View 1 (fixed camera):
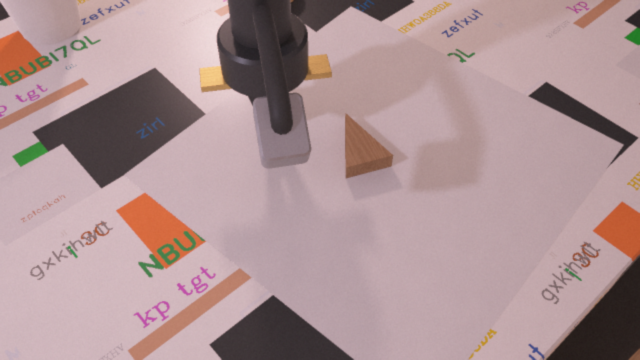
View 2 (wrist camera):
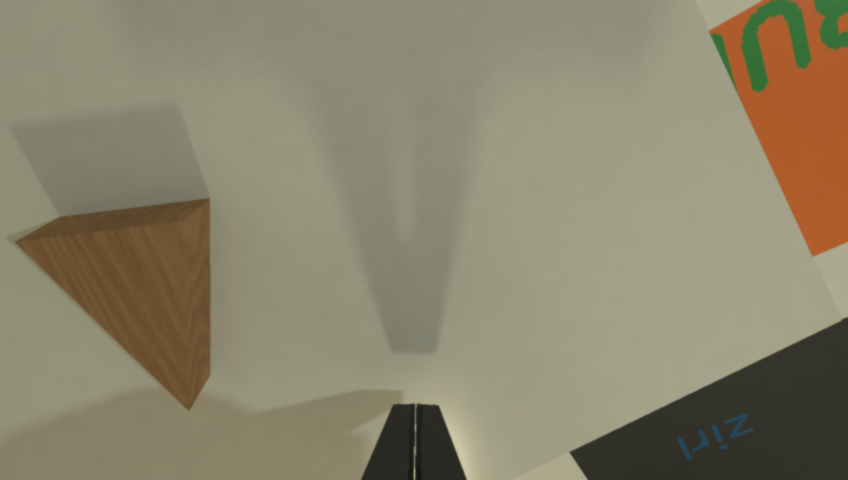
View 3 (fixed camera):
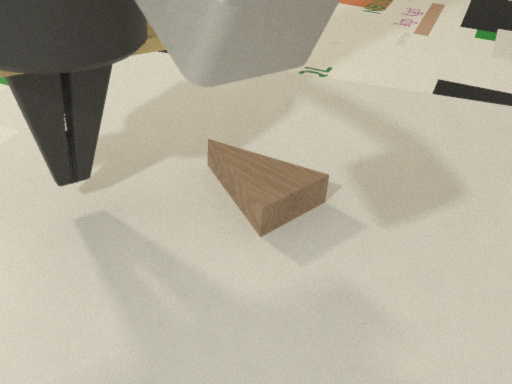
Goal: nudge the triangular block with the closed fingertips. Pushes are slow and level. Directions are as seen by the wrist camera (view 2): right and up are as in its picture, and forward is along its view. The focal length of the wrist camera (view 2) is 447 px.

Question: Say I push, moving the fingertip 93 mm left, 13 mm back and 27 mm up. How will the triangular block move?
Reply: It slides, and turns clockwise by about 60° (seen from above).

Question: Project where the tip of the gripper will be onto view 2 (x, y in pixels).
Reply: (86, 332)

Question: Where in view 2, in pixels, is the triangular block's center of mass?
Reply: (148, 285)

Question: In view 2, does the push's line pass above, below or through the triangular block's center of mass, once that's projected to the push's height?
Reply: Below it

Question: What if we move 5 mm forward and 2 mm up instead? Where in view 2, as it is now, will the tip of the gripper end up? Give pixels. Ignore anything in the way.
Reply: (416, 397)
